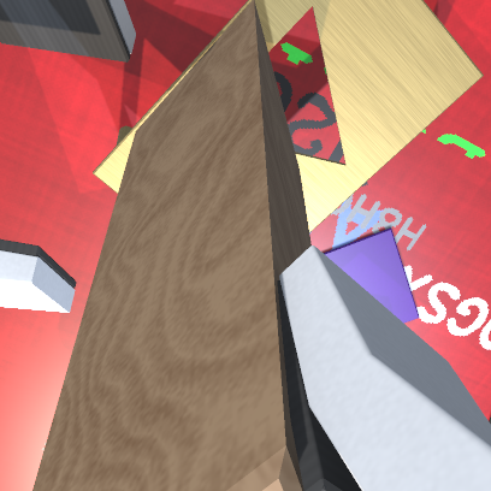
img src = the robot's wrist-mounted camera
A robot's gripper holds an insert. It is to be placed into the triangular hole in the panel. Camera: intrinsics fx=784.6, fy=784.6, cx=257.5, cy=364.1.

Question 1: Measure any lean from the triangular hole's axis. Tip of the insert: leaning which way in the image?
Right
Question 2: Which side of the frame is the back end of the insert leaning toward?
Left
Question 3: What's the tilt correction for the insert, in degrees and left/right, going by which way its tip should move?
3° left
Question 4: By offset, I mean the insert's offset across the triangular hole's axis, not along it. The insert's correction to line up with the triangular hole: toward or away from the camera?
Away
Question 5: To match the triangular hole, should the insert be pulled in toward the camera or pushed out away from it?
Pushed out
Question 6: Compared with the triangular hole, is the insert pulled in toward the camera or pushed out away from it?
Pulled in
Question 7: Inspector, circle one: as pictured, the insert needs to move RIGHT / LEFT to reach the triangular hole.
Right
